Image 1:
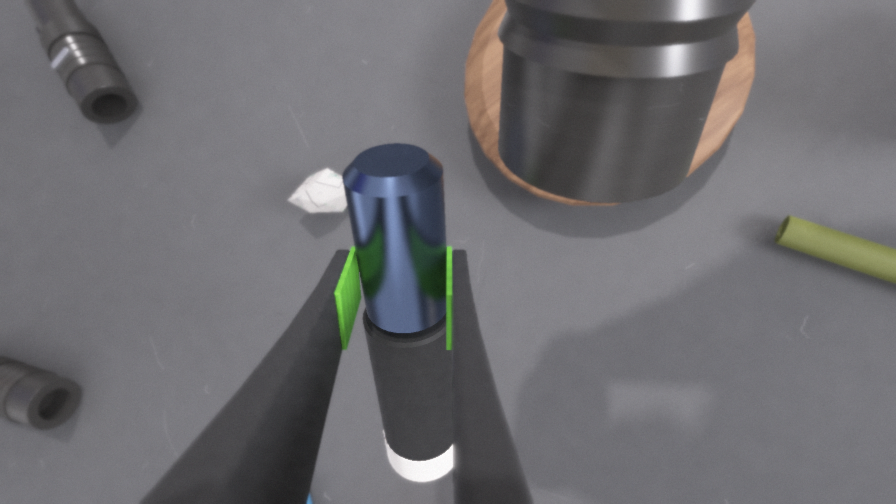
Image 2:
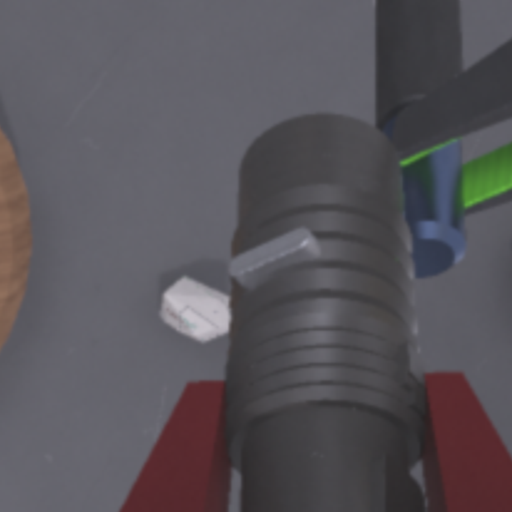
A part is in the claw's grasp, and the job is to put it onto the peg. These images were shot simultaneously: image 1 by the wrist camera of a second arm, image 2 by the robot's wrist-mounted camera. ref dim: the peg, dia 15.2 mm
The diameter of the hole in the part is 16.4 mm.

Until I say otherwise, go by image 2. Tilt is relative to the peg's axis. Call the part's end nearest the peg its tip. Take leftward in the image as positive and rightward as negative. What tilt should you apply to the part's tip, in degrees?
-2°
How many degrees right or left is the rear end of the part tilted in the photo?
2° right.
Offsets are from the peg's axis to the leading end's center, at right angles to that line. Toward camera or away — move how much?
22.8 mm away from the camera.
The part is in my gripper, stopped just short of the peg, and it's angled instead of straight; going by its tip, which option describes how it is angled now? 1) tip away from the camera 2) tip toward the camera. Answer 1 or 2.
1
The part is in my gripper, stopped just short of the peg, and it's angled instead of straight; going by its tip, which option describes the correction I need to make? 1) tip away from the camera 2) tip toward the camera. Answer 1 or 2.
2
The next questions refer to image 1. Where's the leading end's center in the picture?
(590, 151)
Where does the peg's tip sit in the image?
(391, 159)
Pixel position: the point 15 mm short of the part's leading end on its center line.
(611, 42)
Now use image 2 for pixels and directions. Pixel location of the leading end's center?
(319, 176)
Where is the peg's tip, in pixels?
(423, 258)
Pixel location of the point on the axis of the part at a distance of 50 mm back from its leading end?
(323, 433)
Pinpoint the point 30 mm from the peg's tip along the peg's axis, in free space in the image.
(426, 401)
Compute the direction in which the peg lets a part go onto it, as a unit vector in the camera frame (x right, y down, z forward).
[0.07, -0.89, 0.45]
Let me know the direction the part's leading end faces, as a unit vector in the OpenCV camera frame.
[0.04, -0.86, 0.50]
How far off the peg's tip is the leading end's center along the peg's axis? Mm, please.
1.0 mm
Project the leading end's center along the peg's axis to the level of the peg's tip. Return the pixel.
(319, 171)
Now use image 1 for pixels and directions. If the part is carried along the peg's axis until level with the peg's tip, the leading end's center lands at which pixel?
(589, 157)
